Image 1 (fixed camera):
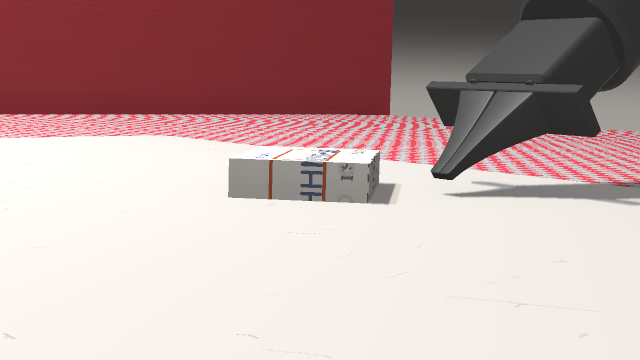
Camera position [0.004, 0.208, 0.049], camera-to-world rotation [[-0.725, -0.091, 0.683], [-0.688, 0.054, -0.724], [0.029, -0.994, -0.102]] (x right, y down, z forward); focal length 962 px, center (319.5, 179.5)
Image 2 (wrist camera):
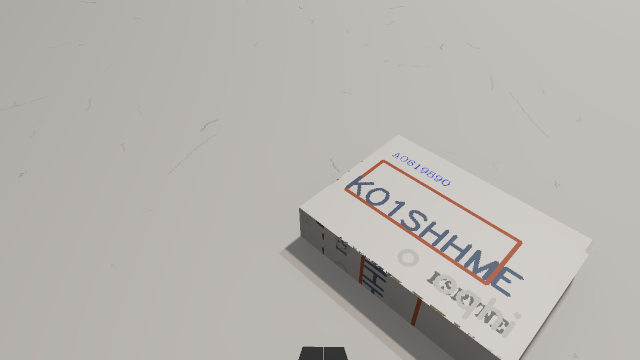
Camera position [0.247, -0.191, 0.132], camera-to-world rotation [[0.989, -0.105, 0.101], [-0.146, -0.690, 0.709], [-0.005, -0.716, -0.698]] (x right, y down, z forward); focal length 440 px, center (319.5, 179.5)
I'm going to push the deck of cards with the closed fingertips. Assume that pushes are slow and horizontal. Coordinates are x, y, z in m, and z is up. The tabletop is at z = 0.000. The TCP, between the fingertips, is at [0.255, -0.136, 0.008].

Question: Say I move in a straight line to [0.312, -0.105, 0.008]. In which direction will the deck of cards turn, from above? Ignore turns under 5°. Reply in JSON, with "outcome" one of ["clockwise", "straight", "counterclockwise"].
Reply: {"outcome": "counterclockwise"}

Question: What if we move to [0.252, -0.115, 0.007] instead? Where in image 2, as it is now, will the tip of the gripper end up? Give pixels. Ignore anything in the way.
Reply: [303, 292]
